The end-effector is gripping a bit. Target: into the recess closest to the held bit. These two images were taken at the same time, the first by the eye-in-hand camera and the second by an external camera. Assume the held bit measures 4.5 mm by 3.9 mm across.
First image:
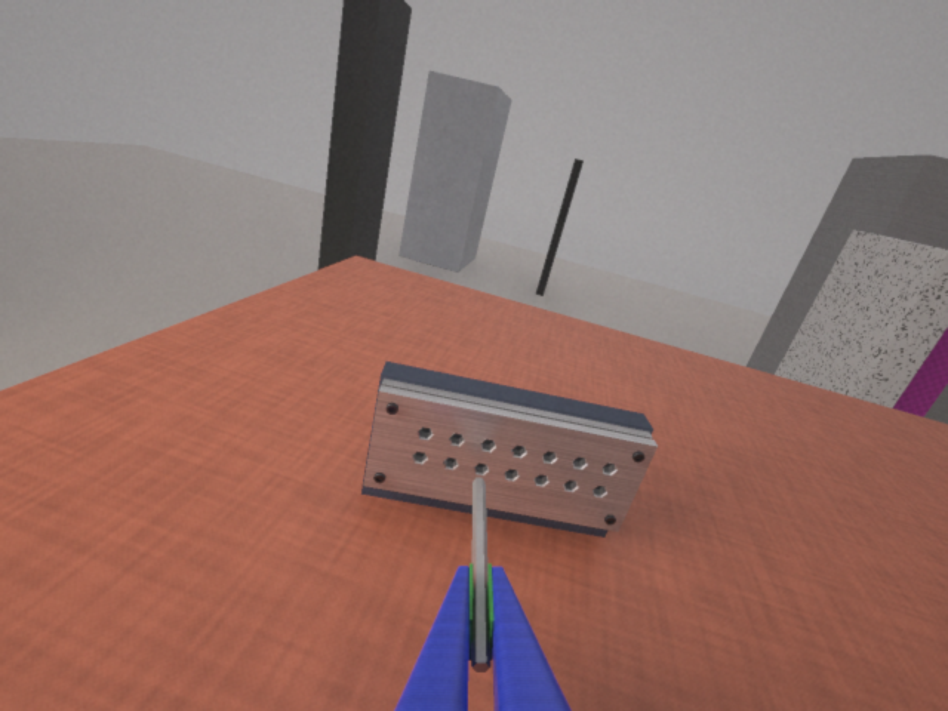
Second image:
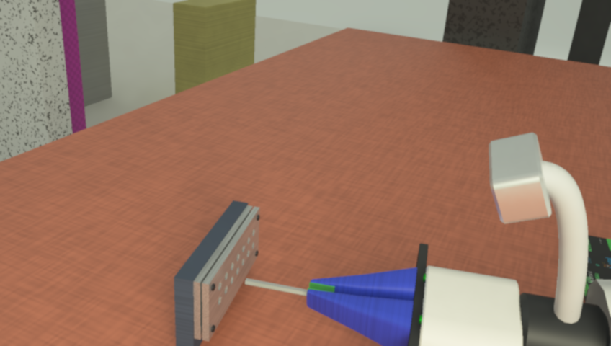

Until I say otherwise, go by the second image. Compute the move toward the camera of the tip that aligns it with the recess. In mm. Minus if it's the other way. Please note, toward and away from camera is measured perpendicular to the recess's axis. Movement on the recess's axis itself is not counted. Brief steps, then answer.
The second image: tip at (245, 281), recess at (232, 279)
The first image: tip at (478, 481), recess at (481, 469)
Let g be the gap along the axis, d the offset away from the second image's camera, and s the offset downward in the second image
s ≈ -0.7 mm
In the second image it looks 8.8 mm out along the axis: 0.96 g + 0.26 d = 8.8
In the first image it looks -0.9 mm across the axis (right is positive): 0.64 d - 0.77 s = -0.9
Solving: g = 9.8 mm, d = -2.2 mm
Answer: -2.2

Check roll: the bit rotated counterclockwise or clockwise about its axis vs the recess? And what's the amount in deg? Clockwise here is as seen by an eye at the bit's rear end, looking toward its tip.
Unclear from this view: somewhere between 10 degrees clockwise and 22 degrees counterclockwise. I'd look again from closer, or from another side.
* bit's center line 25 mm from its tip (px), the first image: (479, 536)
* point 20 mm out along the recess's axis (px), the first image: (482, 507)
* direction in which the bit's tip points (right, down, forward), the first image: [0.00, -0.41, 0.91]
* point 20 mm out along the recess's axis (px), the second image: (261, 285)
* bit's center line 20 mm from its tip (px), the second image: (275, 287)
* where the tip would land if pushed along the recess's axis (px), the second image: (231, 278)
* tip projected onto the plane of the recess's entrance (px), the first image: (478, 464)
